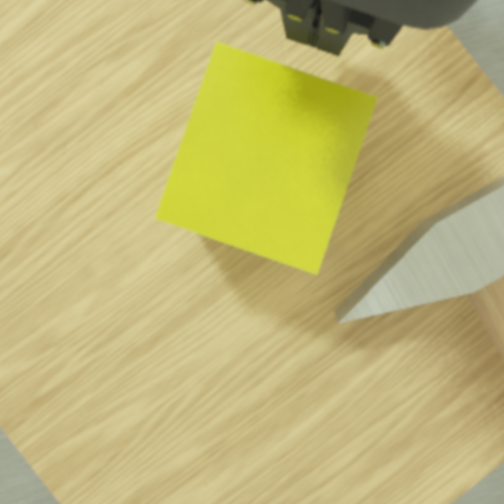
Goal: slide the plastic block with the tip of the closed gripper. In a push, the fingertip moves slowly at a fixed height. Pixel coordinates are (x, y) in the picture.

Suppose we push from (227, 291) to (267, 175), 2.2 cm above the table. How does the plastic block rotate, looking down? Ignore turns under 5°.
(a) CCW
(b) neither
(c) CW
b
